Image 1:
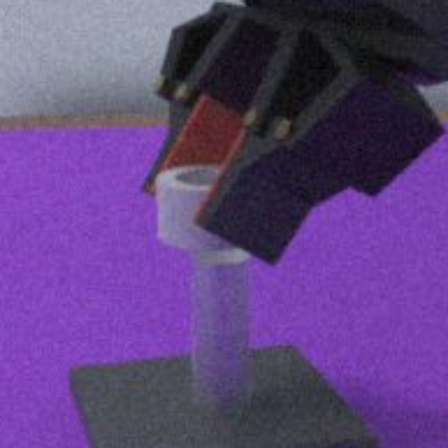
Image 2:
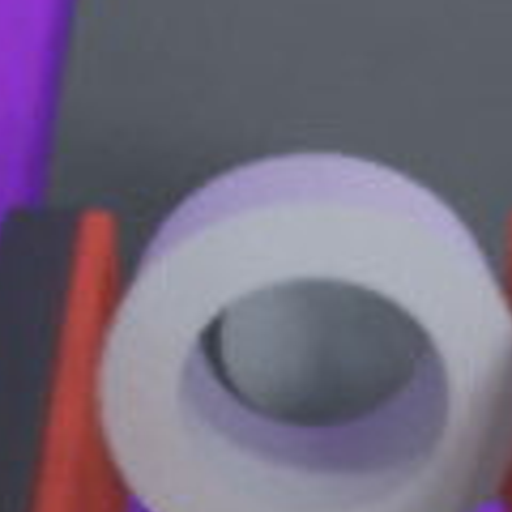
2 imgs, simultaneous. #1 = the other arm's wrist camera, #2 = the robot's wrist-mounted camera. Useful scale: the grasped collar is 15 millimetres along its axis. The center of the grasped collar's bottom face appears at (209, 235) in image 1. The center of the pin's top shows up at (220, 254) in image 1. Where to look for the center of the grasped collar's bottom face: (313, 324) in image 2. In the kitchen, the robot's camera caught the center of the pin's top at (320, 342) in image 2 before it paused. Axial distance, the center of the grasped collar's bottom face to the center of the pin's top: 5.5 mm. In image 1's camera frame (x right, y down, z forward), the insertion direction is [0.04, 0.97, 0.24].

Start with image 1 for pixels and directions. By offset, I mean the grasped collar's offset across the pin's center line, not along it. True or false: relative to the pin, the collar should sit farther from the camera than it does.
True
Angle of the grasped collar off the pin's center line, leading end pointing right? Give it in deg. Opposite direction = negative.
0
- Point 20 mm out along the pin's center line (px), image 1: (219, 178)
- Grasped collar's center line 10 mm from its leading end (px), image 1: (208, 197)
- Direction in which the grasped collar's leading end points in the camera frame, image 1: [0.04, 0.97, 0.24]
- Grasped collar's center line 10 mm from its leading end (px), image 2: (314, 372)
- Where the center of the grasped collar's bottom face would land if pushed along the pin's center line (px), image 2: (313, 302)
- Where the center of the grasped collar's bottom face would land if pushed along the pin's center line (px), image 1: (209, 256)
